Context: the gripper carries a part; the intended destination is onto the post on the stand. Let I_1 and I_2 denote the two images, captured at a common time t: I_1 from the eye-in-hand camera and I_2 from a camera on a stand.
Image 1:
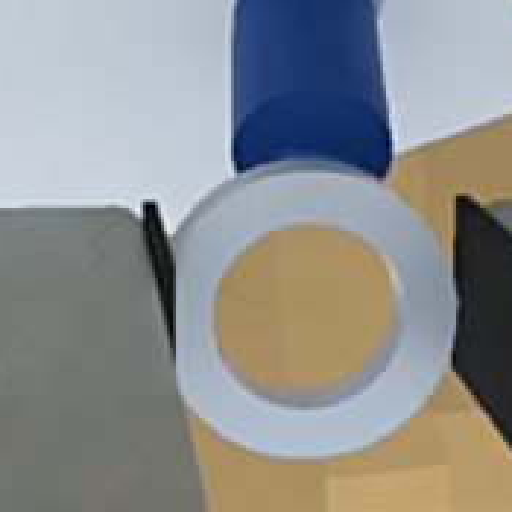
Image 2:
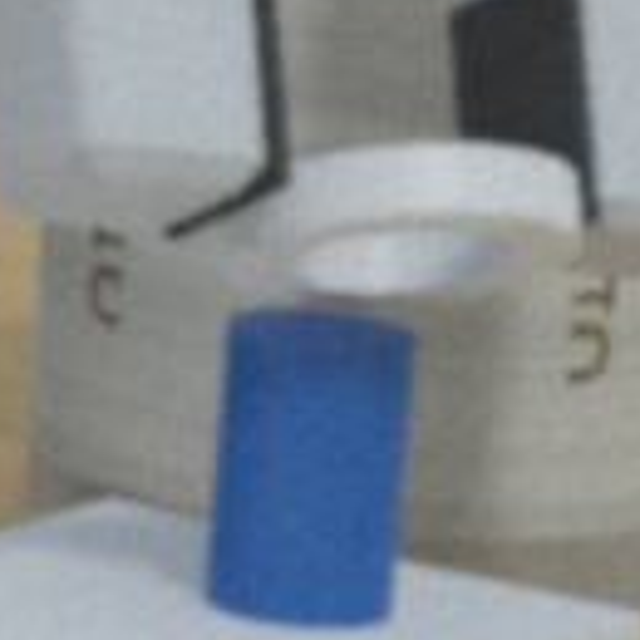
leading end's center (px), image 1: (299, 299)
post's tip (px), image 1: (312, 153)
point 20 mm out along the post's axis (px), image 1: (324, 338)
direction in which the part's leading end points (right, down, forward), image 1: [-0.02, -0.19, 0.98]
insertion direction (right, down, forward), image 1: [0.08, -0.60, 0.80]
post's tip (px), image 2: (322, 328)
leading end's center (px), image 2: (404, 262)
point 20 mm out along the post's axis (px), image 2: (350, 18)
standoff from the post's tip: 6.3 mm
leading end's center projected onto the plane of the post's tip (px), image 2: (395, 360)
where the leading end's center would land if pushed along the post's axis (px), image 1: (296, 245)

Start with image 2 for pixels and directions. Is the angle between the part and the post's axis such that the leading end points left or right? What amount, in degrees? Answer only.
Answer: right, 10 degrees

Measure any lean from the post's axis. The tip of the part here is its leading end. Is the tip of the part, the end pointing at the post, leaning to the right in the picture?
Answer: Yes

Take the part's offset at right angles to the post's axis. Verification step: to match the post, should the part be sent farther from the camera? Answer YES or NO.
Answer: YES

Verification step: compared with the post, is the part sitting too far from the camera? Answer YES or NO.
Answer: NO

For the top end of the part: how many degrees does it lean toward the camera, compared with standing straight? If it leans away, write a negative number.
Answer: -25°

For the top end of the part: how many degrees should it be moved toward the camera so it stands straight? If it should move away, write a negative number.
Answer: +25°

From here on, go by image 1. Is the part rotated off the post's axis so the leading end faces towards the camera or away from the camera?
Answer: away

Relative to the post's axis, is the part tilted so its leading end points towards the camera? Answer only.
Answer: no
